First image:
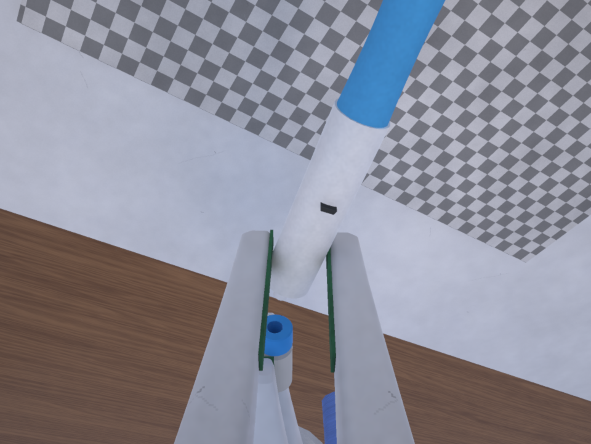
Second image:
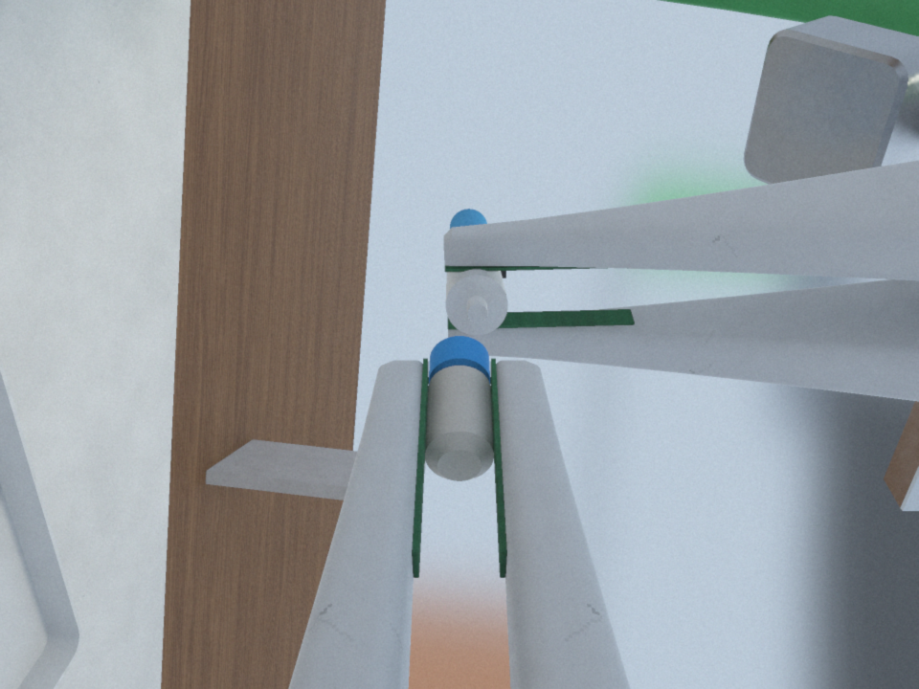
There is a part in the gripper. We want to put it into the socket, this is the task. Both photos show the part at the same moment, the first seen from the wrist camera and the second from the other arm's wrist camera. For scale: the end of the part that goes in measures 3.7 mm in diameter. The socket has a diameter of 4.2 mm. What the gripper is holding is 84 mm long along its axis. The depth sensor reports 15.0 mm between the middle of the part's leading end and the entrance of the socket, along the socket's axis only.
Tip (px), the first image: [280, 295]
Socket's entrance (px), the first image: [274, 326]
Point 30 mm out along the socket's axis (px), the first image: [273, 238]
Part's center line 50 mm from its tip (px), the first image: [361, 114]
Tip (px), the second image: [477, 313]
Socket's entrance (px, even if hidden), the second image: [459, 358]
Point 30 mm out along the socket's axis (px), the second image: [459, 261]
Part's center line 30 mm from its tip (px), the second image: [473, 273]
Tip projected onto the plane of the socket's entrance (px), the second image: [479, 366]
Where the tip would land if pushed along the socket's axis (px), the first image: [280, 336]
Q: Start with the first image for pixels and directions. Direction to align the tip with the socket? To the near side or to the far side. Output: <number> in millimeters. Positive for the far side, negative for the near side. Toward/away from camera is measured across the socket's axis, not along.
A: 3.3
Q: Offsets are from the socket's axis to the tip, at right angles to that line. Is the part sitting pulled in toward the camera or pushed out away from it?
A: Pulled in toward the camera, 3.3 mm.
